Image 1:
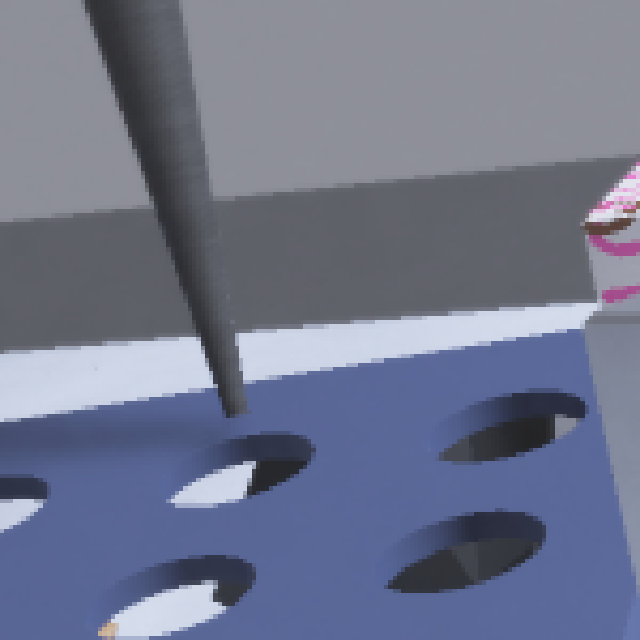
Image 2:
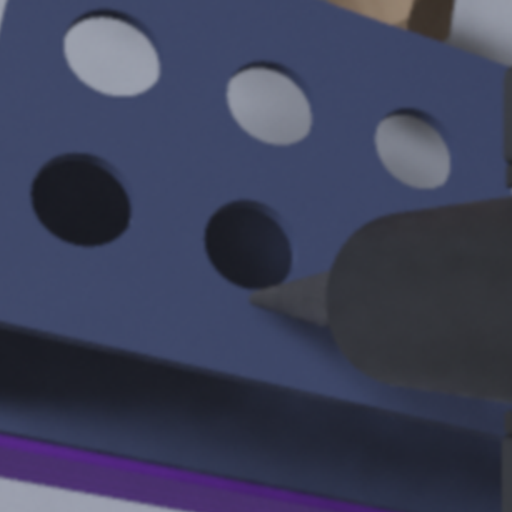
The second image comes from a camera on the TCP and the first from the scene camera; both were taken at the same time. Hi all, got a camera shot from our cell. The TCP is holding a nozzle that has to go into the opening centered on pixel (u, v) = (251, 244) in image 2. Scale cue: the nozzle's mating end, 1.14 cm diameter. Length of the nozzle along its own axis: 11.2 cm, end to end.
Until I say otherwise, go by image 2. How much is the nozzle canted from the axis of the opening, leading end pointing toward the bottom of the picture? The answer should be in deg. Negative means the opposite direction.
-20.1

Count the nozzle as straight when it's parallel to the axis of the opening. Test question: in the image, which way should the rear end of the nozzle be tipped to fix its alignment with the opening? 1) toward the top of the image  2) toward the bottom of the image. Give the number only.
1
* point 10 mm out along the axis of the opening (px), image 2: (271, 219)
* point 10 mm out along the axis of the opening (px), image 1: (207, 374)
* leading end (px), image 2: (255, 299)
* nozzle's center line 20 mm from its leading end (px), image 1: (187, 216)
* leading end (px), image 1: (237, 415)

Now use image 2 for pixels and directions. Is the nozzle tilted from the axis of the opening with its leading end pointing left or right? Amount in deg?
2.6 degrees left
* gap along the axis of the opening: 1.5 mm
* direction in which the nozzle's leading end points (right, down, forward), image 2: [-0.44, -0.03, 0.90]
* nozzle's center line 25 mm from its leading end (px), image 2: (312, 299)
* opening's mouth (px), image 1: (235, 469)
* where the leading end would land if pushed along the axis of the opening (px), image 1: (241, 429)

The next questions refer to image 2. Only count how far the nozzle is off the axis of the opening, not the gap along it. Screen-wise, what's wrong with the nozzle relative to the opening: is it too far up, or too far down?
It's too far down on the screen.

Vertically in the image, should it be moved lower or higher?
Higher
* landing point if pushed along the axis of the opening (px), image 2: (252, 302)
